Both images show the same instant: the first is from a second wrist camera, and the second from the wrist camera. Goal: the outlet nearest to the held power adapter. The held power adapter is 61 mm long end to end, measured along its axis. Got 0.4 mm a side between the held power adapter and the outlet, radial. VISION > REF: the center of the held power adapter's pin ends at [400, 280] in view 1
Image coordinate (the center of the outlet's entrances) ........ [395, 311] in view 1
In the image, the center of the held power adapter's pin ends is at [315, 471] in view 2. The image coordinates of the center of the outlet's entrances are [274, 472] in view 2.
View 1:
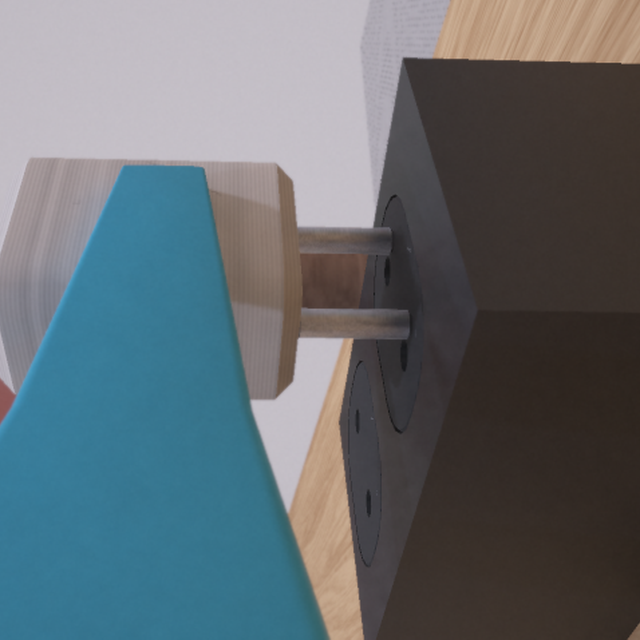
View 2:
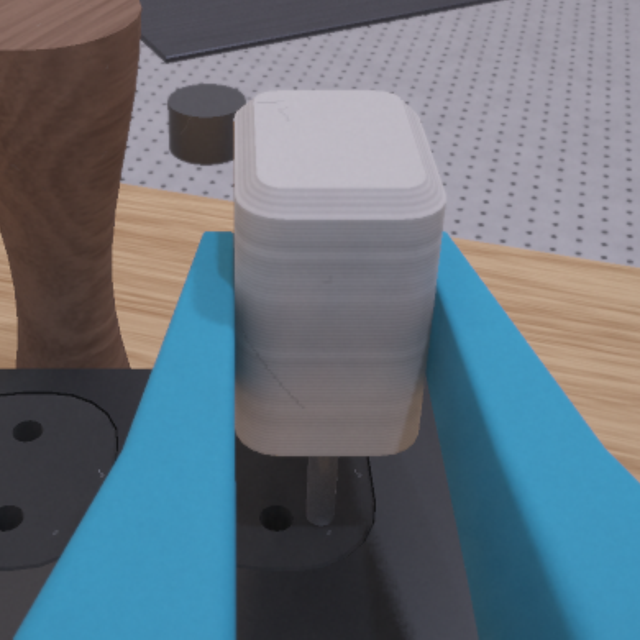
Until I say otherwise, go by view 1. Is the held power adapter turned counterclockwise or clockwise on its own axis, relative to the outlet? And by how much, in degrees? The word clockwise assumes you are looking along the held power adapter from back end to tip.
0 degrees
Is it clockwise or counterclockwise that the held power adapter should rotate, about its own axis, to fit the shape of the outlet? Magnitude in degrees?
0 degrees
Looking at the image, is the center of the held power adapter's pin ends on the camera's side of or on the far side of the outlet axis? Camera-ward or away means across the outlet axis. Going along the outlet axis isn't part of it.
Camera's side
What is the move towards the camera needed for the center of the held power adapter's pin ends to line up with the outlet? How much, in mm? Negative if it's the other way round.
-4.6
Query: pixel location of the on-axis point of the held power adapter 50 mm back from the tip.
[78, 275]
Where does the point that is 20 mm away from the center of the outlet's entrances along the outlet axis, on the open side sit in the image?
[271, 309]
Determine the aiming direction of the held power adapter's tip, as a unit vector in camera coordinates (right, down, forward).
[1.00, 0.02, 0.04]
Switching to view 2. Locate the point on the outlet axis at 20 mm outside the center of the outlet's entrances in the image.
[276, 375]
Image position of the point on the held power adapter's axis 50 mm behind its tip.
[330, 204]
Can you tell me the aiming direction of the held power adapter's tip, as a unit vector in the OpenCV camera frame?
[0.00, 0.86, 0.51]
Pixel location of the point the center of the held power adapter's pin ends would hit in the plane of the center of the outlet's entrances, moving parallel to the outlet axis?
[315, 472]
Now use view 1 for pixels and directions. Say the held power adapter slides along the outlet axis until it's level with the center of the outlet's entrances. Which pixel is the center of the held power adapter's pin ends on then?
[401, 280]
